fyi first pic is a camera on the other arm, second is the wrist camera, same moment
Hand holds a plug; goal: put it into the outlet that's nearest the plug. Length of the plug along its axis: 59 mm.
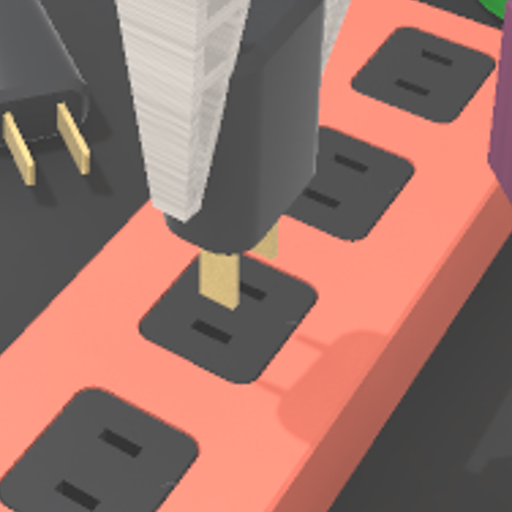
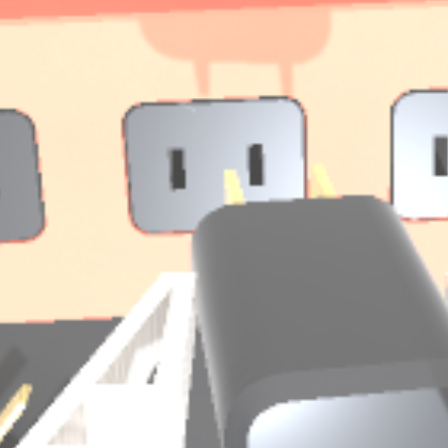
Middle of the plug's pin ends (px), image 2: [272, 185]
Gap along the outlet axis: 17.9 mm
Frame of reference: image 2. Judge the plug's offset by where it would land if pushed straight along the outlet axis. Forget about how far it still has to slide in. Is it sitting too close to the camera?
Yes
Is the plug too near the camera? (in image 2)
Yes
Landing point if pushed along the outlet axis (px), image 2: [267, 137]
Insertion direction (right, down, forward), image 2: [-0.06, -0.35, 0.93]
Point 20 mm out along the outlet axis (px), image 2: [217, 224]
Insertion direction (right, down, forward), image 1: [0.00, 0.82, 0.57]
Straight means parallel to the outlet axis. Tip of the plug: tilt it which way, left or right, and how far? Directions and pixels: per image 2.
6° to the right
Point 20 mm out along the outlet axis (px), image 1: [238, 227]
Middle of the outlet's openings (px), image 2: [216, 167]
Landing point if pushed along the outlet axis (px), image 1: [230, 350]
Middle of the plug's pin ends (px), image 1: [239, 275]
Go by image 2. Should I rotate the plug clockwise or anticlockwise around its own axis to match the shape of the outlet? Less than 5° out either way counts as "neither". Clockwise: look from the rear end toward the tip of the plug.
neither
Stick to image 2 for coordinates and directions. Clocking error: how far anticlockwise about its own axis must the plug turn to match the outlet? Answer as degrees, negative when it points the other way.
2
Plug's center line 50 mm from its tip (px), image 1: [243, 49]
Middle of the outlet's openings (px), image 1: [229, 310]
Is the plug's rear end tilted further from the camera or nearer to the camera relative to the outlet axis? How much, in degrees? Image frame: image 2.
Further, 1°
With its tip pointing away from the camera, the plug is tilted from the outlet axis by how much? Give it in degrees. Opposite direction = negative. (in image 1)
5
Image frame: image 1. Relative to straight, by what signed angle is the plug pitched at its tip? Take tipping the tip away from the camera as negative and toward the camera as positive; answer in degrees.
-5°
